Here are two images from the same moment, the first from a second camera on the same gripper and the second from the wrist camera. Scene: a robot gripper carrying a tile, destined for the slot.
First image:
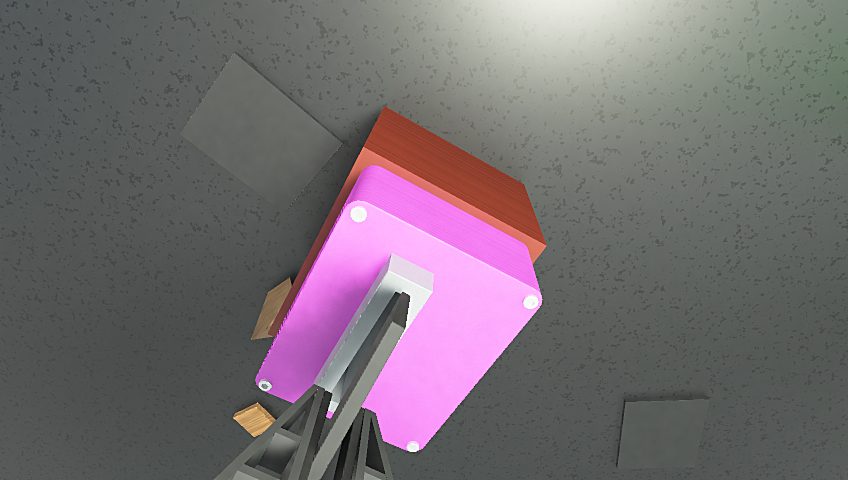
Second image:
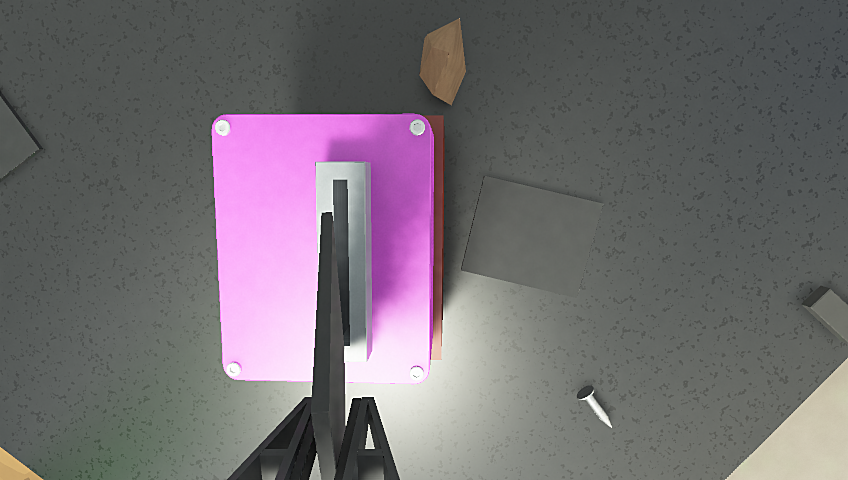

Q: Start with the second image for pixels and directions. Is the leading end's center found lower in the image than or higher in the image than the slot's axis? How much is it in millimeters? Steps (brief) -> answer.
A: Leading end at (334, 287), slot at (341, 264)
Gap along the axis ≈ 14.4 mm
Pushed straight in, it lands at (342, 279)
Its miss has a component of 15.0 px down in the image
Scale that way ≈ 2.54 px/mm
Offset = 15.0 / 2.54 = 5.9 mm
So: 5.9 mm lower
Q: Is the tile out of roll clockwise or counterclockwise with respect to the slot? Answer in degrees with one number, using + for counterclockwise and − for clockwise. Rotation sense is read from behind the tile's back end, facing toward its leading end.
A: 0
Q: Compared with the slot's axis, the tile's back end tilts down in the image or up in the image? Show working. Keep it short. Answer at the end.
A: Leading end at (334, 287)
50 mm back along its center line: (333, 401)
If it were straight, that would be at (289, 329)
The difference has a component of 80.1 px down in the image
At about 3.59 px/mm, that's 80.1 / 3.59 = 22.3 mm
Its back end leans asin(22.3 / 50) = 26° that way, so its leading end points up in the image
So: down
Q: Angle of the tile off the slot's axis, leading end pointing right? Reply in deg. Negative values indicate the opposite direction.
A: -11
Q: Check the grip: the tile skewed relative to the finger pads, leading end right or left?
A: left
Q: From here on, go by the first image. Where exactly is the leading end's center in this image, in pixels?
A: (365, 365)
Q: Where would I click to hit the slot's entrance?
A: (365, 351)
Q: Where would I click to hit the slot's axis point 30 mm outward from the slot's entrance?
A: (352, 407)
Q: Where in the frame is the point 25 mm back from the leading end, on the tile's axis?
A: (357, 384)
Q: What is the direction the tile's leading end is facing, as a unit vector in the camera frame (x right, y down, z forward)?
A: [-0.01, 0.02, 1.00]
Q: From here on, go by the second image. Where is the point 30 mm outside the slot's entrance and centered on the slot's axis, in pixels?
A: (321, 280)
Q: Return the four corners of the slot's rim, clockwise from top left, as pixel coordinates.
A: (332, 179), (347, 179), (350, 345), (335, 345)
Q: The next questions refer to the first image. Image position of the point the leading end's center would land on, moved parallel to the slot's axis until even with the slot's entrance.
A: (370, 341)
